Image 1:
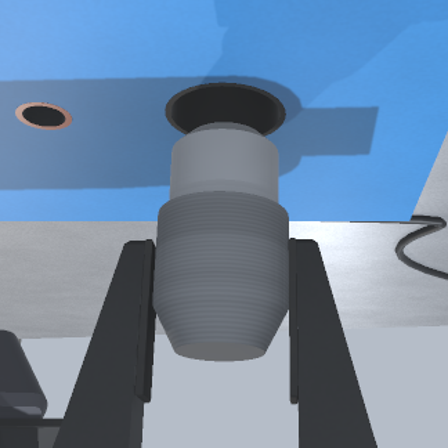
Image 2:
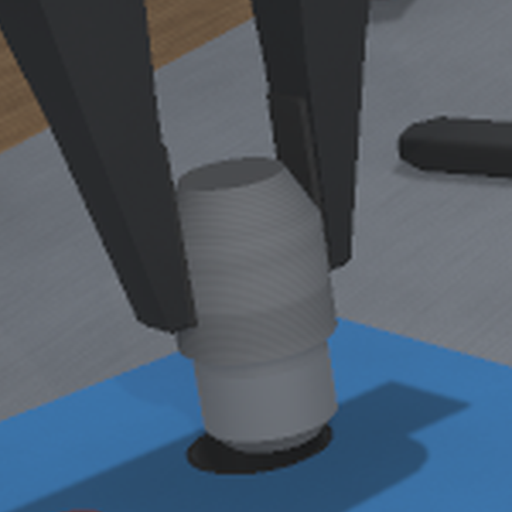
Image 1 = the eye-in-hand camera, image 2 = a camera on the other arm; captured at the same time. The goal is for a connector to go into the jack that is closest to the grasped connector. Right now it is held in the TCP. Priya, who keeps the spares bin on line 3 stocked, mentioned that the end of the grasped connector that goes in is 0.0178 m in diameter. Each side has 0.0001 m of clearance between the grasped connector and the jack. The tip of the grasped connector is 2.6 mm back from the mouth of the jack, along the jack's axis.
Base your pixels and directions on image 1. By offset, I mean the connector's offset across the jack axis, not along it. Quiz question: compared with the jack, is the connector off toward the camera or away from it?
Away from it

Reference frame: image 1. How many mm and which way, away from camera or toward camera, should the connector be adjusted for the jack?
4.1 mm toward the camera.

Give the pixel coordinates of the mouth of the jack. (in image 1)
(225, 114)

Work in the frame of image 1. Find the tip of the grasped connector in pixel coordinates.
(225, 140)

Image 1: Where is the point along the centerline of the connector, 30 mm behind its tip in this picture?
(220, 314)

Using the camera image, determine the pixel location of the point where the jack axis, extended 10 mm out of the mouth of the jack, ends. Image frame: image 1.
(223, 169)

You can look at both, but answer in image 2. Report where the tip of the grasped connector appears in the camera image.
(273, 433)

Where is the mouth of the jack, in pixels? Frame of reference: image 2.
(259, 444)

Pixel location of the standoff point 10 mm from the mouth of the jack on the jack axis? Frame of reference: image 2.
(248, 374)

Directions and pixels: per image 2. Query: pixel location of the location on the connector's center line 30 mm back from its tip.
(238, 217)

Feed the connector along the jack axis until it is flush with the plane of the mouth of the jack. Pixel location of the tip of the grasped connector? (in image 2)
(276, 451)

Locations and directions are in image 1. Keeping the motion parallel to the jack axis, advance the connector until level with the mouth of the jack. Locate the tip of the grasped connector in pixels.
(225, 126)
